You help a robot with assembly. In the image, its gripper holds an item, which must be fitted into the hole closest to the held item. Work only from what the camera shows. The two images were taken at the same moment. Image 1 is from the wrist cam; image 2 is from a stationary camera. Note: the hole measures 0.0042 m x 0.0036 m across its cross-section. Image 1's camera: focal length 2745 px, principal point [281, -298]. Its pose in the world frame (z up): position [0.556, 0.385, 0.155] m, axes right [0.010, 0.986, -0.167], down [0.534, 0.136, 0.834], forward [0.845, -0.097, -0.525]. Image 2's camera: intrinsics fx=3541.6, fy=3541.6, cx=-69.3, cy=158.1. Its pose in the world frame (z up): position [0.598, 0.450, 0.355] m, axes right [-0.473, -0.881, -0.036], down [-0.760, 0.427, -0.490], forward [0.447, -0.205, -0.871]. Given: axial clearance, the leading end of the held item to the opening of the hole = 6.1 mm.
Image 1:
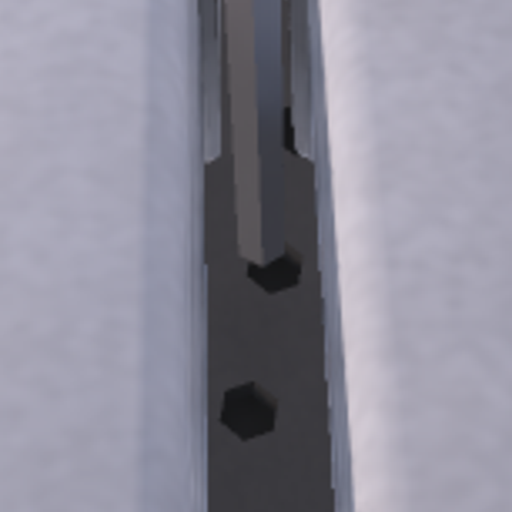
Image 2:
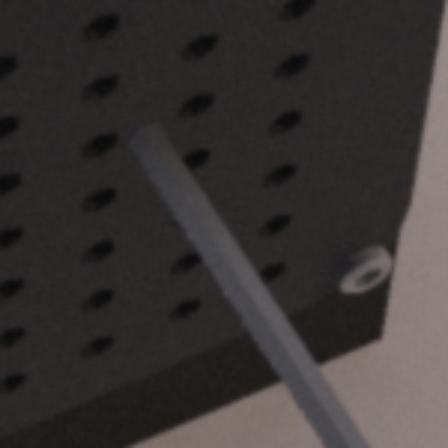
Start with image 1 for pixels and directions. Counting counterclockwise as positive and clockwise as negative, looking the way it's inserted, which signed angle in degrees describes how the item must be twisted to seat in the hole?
-12°
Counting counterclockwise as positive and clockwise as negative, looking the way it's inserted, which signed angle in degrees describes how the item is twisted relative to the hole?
12°
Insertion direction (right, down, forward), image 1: [-0.06, 0.52, 0.85]
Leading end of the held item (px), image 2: [142, 134]
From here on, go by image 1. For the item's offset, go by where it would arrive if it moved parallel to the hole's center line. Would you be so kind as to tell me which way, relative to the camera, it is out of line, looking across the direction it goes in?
Toward the camera
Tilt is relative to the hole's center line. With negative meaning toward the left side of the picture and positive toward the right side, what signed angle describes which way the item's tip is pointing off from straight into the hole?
+4°
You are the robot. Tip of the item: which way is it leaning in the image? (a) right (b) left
a
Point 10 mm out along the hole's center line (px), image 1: [283, 211]
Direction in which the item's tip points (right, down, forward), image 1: [0.01, 0.54, 0.84]
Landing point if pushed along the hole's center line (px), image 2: [111, 78]
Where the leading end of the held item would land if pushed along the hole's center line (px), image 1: [256, 275]
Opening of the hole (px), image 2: [99, 88]
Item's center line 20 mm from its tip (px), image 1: [257, 119]
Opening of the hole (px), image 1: [275, 265]
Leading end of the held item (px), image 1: [261, 242]
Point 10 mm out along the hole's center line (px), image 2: [150, 179]
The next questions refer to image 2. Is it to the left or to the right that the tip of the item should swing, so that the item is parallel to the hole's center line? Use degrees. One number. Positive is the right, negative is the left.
4
